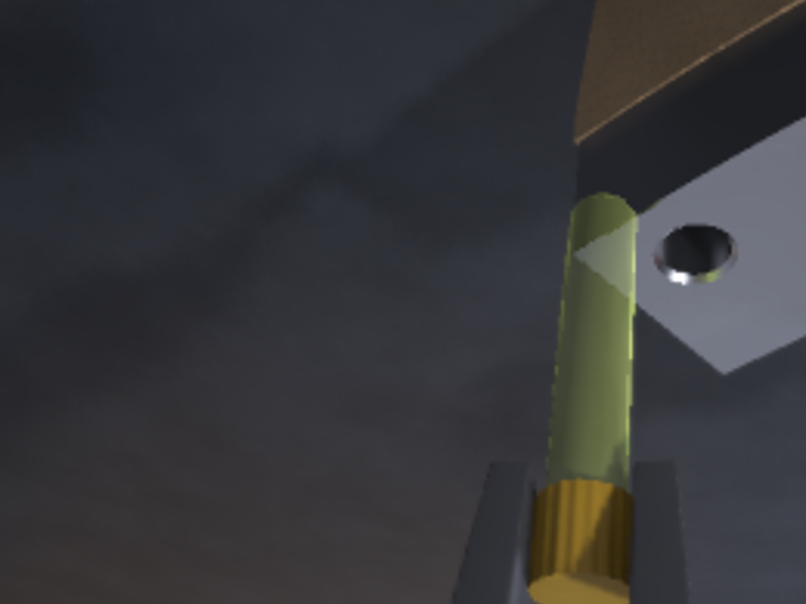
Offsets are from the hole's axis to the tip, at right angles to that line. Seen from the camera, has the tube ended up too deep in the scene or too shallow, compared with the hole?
Too shallow
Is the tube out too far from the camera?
No
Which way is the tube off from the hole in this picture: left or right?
left
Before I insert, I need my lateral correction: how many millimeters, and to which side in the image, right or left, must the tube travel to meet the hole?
15.4 mm, right
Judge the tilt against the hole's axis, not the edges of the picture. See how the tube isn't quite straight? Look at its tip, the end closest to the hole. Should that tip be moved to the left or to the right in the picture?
Left
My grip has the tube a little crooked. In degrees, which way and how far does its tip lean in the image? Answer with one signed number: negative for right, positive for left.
-2.0°
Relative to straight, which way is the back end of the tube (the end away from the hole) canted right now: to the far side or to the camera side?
Far side
